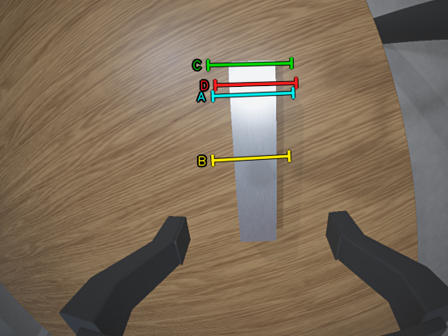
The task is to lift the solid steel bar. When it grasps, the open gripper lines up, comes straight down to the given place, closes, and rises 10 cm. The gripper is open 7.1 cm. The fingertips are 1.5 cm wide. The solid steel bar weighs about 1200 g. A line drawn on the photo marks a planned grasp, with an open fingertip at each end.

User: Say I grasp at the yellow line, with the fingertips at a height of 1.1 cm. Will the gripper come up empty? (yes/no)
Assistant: no
